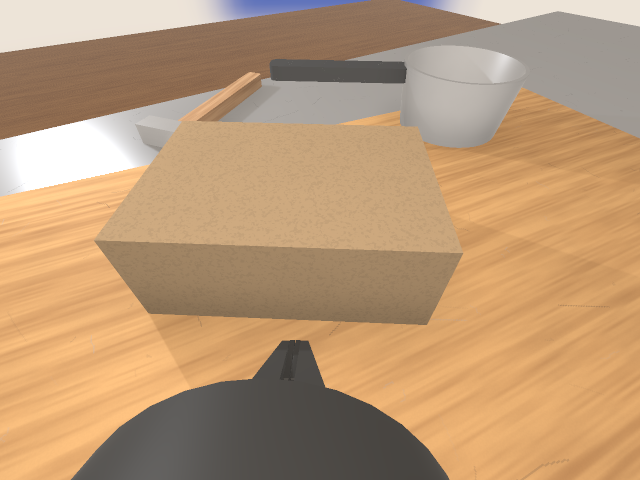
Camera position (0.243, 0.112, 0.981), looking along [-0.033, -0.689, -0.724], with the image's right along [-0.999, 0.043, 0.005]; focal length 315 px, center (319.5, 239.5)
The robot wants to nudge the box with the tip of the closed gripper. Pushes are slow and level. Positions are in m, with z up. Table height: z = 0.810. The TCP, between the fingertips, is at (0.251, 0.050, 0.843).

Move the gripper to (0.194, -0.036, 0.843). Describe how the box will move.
It slides, and turns counterclockwise by about 30° (seen from above).

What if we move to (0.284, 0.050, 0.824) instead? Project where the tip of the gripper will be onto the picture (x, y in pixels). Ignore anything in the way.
(229, 370)
